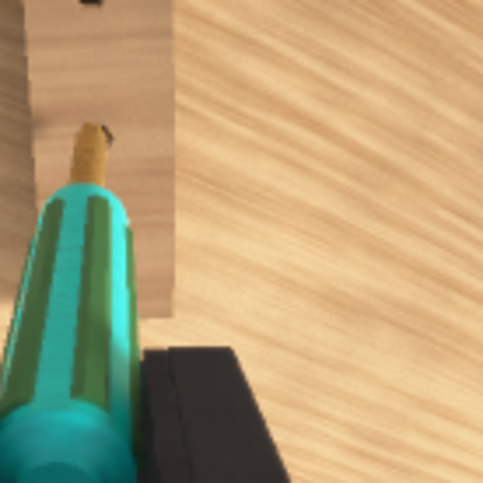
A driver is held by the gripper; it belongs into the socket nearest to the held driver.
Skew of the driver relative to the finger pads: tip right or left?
Right

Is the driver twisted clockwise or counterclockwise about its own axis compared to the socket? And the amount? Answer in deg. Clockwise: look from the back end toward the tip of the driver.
Can't tell exactly from this view: probably between 18 degrees clockwise and 12 degrees counterclockwise. A closer look or another angle would help.

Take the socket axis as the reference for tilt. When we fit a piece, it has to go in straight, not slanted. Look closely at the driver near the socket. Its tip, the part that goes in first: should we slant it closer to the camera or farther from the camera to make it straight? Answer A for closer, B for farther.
A

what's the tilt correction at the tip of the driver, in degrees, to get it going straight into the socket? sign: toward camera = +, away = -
+5°

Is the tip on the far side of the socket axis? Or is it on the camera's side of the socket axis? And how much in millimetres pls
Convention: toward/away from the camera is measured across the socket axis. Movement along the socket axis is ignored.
Camera's side, 3.5 mm

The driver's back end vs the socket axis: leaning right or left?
Left

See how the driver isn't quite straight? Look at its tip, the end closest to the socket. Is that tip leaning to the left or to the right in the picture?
Right
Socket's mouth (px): [95, 139]
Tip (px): [91, 135]
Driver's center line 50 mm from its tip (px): [84, 206]
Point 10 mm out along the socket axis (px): [97, 154]
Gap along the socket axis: 7.8 mm
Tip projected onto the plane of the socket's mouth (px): [90, 124]
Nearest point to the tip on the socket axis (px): [97, 151]
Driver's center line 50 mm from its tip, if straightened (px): [102, 230]
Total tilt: 6 degrees
